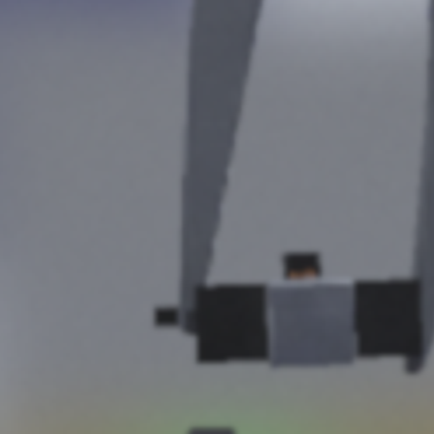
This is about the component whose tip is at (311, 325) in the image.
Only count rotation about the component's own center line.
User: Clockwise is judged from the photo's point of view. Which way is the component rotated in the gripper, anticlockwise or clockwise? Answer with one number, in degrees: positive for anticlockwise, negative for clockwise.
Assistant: 12
